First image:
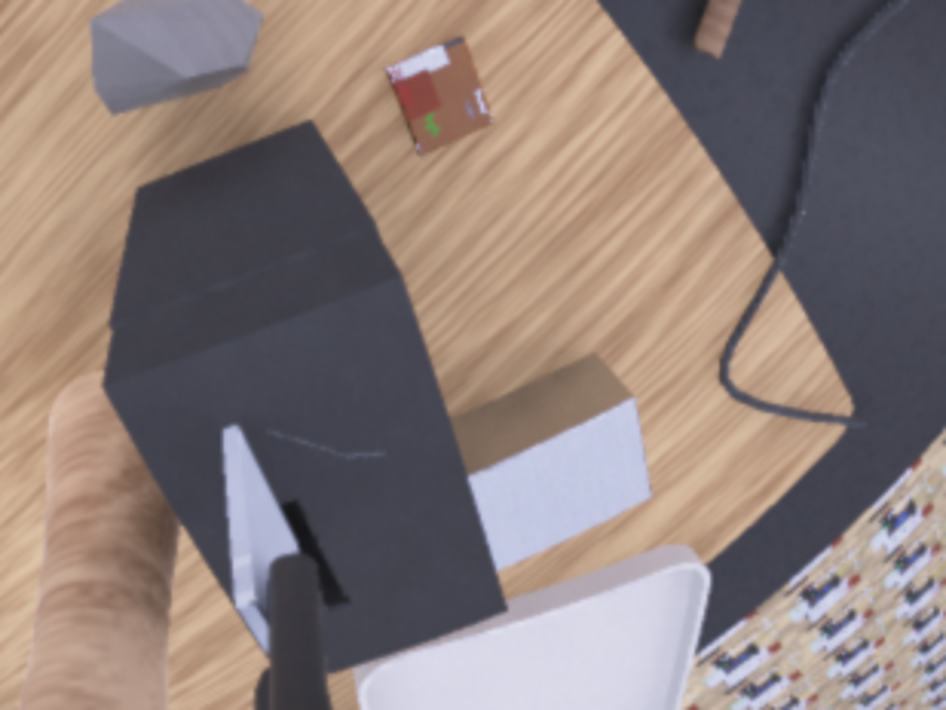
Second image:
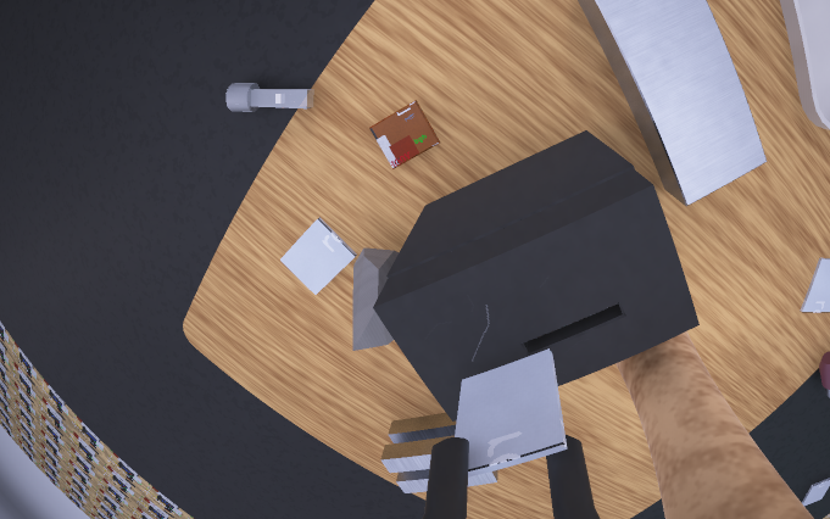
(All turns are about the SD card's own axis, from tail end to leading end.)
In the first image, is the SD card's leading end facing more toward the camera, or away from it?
away
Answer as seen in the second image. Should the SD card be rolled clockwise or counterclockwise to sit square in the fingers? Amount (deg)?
clockwise, 24°
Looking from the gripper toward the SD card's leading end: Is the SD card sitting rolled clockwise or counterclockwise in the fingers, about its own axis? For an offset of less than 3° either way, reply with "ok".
counterclockwise
